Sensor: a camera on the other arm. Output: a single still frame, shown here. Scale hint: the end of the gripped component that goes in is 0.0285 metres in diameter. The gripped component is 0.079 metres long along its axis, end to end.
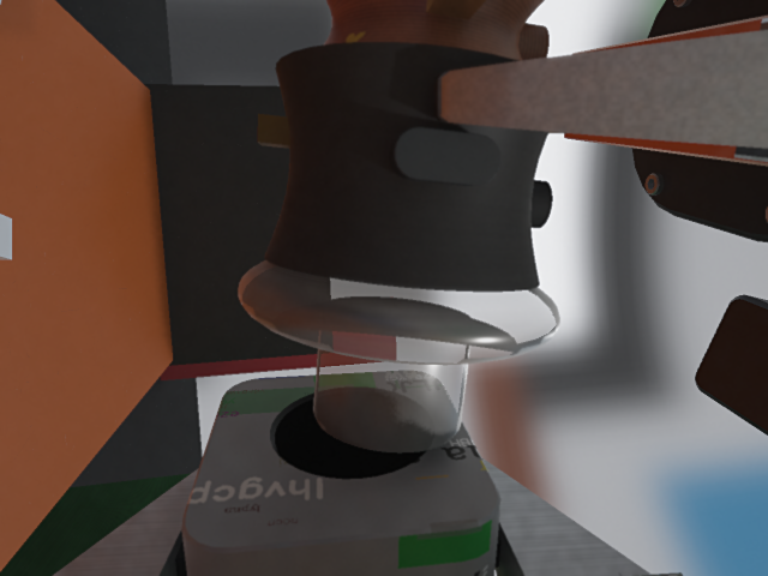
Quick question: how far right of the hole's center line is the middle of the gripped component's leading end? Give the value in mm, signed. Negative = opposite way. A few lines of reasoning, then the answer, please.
Tip at (386, 418), hole at (353, 425)
Gap along the axis ≈ 2.3 mm
Pushed straight in, it lands at (386, 429)
Its miss has a component of 33.3 px right
Scale that way ≈ 5.09 px/mm
Offset = 33.3 / 5.09 = 6.5 mm
Final answer: 6.5
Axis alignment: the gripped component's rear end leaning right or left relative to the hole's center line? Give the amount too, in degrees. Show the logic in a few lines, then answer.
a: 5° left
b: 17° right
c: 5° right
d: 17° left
Tip at (386, 418)
50 mm back along its center line: (412, 156)
If it were straight, that would be at (390, 153)
The difference has a component of 24.8 px right
At about 5.77 px/mm, that's 24.8 / 5.77 = 4.3 mm
Its rear end leans asin(4.3 / 50) = 5° that way, so its tip points left
Final answer: c
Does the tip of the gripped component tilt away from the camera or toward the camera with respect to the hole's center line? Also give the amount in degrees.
Toward, 8°
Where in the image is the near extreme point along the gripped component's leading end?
(390, 452)
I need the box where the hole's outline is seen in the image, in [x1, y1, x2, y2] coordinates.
[274, 388, 430, 475]
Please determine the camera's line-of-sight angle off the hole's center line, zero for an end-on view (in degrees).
58°
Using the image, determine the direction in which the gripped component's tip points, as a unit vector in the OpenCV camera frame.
[-0.09, 0.98, 0.15]
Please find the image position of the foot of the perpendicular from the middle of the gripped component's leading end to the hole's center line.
(353, 415)
